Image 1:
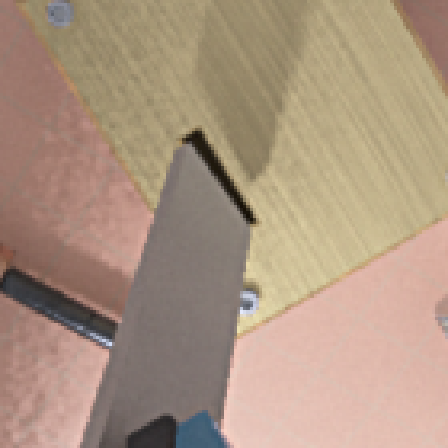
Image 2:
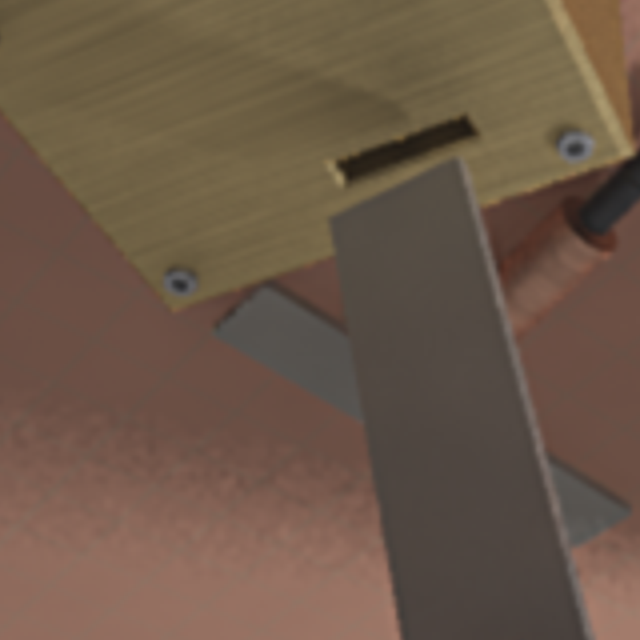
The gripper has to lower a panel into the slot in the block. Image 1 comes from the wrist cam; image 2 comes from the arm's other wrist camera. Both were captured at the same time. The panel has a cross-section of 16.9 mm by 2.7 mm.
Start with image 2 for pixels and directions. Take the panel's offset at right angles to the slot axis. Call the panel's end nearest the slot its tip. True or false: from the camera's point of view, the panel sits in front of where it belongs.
False

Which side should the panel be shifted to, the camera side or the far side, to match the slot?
The camera side, 1 mm.

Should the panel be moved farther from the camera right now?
No

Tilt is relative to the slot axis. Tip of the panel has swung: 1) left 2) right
1

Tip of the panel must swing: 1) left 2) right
2

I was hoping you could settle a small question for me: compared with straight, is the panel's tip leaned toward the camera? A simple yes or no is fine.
Yes

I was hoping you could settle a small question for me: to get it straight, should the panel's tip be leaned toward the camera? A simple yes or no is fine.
No

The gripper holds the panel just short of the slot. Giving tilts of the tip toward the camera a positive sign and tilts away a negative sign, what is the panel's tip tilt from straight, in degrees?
+5°
